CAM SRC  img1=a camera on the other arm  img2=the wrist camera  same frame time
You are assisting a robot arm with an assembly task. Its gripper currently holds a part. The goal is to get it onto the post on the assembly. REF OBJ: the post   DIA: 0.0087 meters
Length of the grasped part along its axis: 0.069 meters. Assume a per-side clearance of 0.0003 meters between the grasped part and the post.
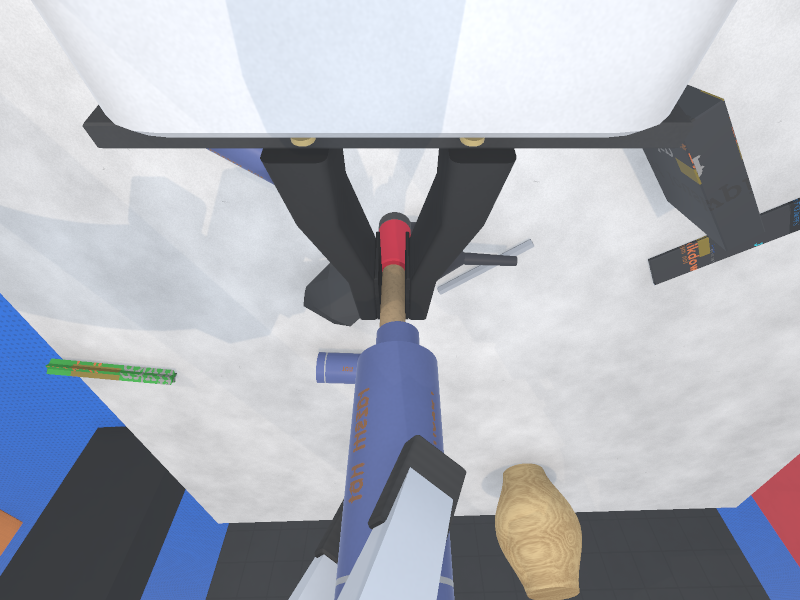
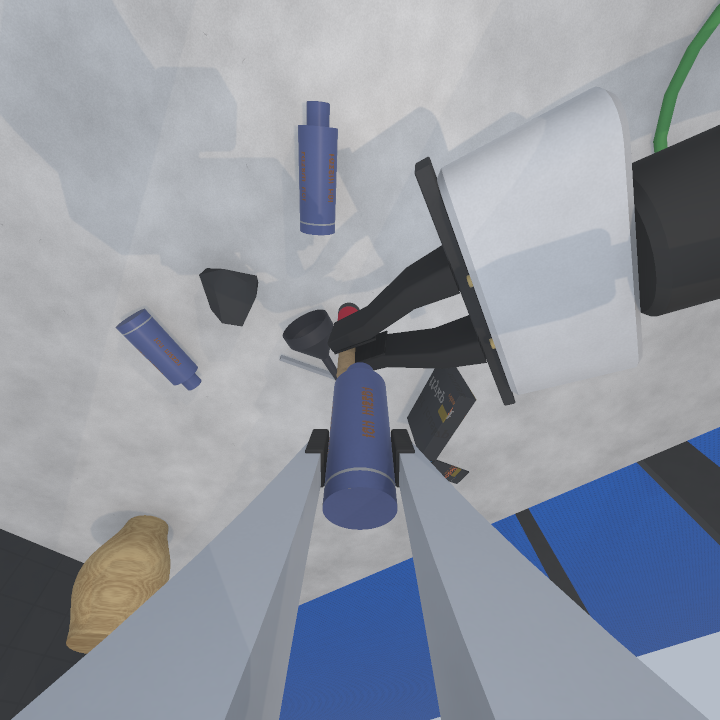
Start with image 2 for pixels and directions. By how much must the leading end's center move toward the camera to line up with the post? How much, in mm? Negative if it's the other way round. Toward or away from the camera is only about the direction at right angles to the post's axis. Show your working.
Image 2: leading end at [359, 373], post at [345, 375]
Image 1: leading end at [397, 334], post at [391, 346]
Let g be the gap along the axis, d the offset away from image 2's camera, and s the offset to the right in image 2
s ≈ 6.8 mm
In image 2 it looks -1.4 mm out along the axis: 0.61 g + 0.79 d - 0.03 s = -1.4
In image 1 it looks 1.7 mm across the axis (right is positive): 0.88 d + 0.47 s = 1.7
Solving: g = 0.2 mm, d = -1.7 mm
Answer: -1.7
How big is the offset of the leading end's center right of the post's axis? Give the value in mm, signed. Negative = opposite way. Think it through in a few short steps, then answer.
Leading end at [359, 373], post at [345, 375]
Gap along the axis ≈ 0.1 mm
Pushed straight on, it lands at [359, 373]
Its miss has a component of 14.2 px right
Scale that way ≈ 2.1 px/mm
Offset = 14.2 / 2.1 = 6.8 mm
Answer: 6.8
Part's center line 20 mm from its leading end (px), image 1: [397, 391]
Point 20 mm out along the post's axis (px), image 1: [390, 403]
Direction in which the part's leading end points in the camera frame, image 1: [0.01, -0.73, 0.69]
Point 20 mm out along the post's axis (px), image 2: [344, 403]
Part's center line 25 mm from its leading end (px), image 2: [359, 409]
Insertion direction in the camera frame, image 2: [0.00, -0.57, 0.82]
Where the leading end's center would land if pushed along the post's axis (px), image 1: [397, 333]
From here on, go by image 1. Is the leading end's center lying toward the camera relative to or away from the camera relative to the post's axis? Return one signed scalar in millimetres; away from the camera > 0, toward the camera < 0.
-6.8
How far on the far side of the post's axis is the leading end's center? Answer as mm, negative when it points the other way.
-6.8
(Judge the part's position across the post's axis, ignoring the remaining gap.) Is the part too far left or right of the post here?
right
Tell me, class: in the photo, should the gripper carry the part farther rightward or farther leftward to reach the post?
It should carry it farther leftward.
